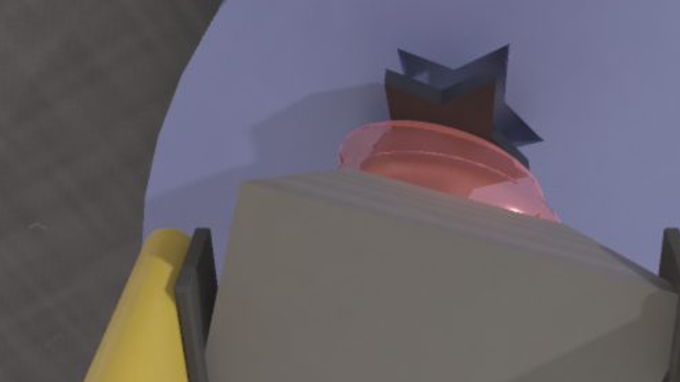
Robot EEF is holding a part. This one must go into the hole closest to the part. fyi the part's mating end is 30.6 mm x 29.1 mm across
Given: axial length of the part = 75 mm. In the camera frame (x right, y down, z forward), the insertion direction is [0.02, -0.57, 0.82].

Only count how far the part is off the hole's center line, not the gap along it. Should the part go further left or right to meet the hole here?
right

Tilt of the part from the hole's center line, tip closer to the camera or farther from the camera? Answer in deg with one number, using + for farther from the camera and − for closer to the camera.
0

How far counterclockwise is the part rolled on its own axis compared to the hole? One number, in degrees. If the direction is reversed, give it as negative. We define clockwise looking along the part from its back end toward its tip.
-1

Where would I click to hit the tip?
[443, 124]

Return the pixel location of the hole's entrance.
[456, 118]

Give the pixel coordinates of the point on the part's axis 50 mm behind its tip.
[440, 261]

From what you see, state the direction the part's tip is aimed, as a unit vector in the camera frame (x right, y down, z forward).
[0.01, -0.56, 0.83]

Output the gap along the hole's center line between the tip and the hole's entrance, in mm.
2.8 mm

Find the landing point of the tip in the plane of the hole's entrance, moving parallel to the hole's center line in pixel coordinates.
[443, 118]

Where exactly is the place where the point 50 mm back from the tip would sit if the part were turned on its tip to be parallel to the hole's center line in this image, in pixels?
[437, 264]
